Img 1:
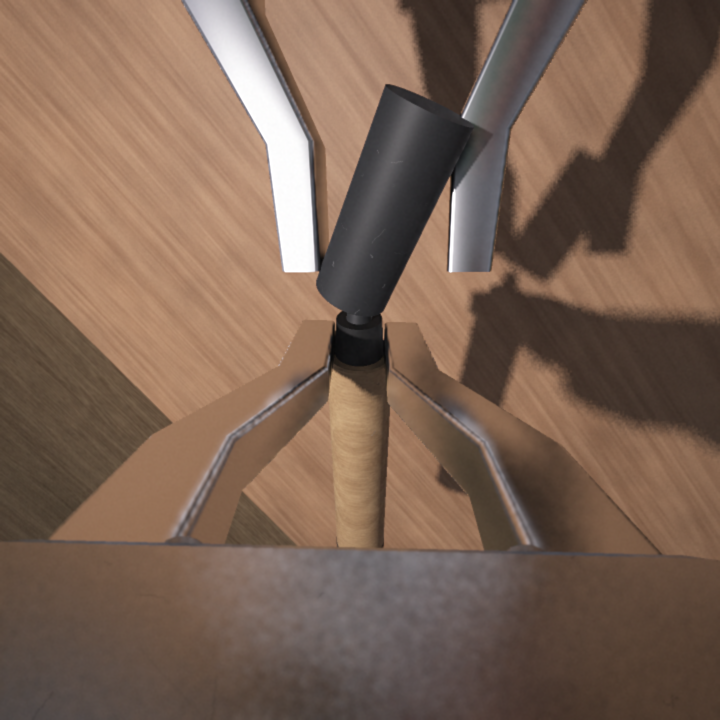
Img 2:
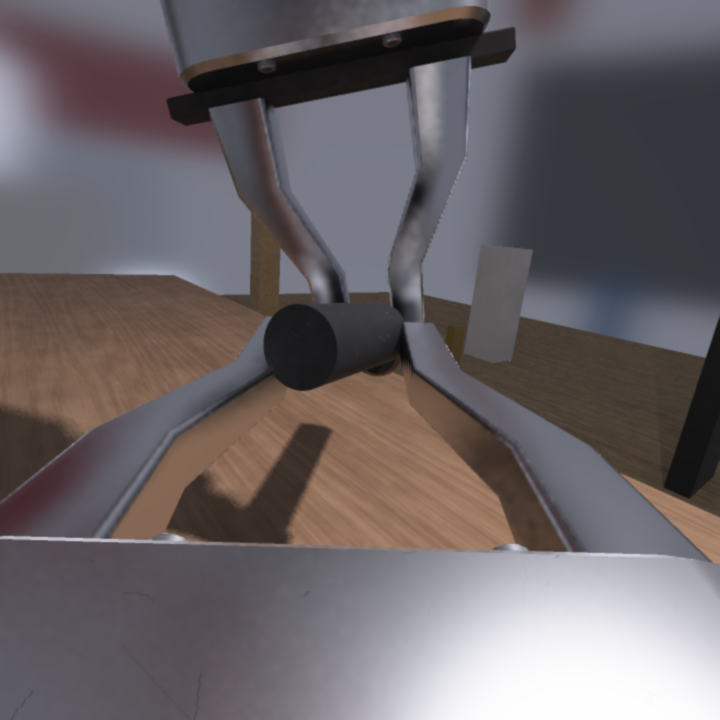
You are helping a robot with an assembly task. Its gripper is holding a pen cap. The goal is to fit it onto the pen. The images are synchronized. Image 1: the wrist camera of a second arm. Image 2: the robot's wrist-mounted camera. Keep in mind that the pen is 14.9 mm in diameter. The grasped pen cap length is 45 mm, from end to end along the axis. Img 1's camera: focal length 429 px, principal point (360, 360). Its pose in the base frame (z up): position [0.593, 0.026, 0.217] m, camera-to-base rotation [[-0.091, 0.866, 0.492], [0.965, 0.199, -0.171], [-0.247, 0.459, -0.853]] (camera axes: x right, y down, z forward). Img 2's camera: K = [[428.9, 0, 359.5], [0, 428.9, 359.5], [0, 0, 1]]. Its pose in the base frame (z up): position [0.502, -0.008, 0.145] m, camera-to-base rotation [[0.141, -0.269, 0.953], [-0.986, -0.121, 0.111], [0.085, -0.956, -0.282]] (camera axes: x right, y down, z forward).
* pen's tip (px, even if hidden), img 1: (359, 292)
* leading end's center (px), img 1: (351, 293)
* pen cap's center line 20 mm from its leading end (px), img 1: (380, 223)
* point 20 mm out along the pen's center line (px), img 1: (358, 220)
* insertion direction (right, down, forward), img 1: [0.00, 0.82, 0.58]
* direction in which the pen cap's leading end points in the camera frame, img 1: [-0.35, 0.72, 0.60]
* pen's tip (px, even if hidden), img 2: (376, 358)
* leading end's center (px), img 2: (378, 333)
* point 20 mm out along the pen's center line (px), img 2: (374, 369)
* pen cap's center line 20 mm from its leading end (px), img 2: (350, 338)
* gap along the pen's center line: 3.9 mm
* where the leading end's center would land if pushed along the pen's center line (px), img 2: (378, 331)
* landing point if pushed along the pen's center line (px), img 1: (351, 307)
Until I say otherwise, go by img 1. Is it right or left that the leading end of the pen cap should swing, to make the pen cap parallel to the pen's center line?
right
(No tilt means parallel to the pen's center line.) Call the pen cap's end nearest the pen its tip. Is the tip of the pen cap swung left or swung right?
It's swung left.
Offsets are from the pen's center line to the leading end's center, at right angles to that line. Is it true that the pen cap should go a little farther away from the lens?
Yes
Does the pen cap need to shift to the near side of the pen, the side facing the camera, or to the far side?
far
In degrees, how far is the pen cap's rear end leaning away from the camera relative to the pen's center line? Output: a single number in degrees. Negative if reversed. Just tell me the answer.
-5
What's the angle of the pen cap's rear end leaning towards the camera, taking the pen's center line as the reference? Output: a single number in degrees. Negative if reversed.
5
